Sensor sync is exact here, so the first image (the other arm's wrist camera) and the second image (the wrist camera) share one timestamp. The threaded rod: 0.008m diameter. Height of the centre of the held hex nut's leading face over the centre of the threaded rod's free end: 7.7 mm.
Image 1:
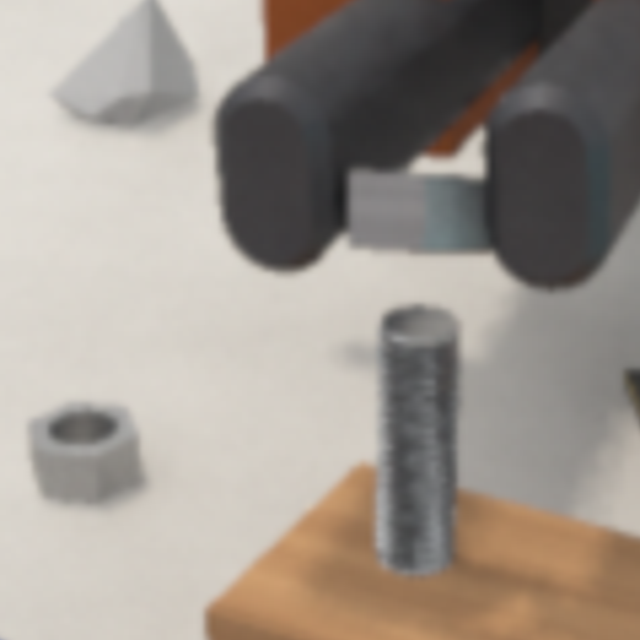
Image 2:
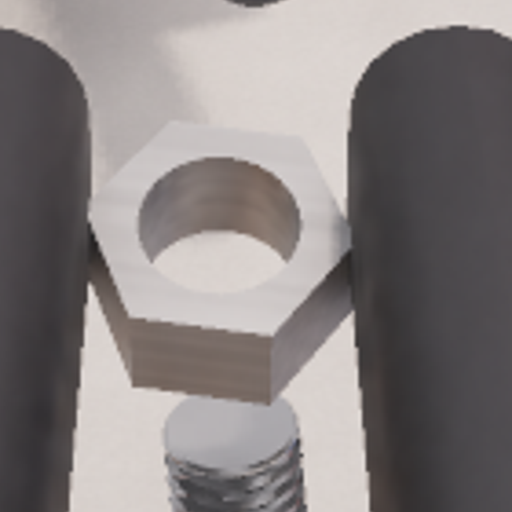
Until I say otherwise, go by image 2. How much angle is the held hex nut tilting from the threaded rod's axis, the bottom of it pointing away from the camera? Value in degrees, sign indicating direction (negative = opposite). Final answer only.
+20.2

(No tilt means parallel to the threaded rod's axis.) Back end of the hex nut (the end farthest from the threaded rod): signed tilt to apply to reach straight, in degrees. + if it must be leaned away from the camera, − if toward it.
20.2°

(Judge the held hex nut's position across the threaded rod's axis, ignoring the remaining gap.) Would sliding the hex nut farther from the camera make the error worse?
Yes

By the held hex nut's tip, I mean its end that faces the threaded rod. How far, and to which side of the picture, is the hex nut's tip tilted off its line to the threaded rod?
3.3° to the left

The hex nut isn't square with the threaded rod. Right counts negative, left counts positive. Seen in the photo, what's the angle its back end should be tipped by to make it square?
3.3°
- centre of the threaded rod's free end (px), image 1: x=419, y=321
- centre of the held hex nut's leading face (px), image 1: x=417, y=249
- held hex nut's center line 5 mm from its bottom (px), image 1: x=419, y=194
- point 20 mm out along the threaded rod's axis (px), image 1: x=423, y=117
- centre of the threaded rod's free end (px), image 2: x=230, y=424
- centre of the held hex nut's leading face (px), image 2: x=219, y=297
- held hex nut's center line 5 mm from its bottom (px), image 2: x=219, y=243
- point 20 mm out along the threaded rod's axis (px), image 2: x=199, y=116
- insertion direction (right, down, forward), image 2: [0.08, 0.93, 0.35]
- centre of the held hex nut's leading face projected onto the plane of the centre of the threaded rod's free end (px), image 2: x=230, y=411
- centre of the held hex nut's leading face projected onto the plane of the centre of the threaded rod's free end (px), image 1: x=415, y=326
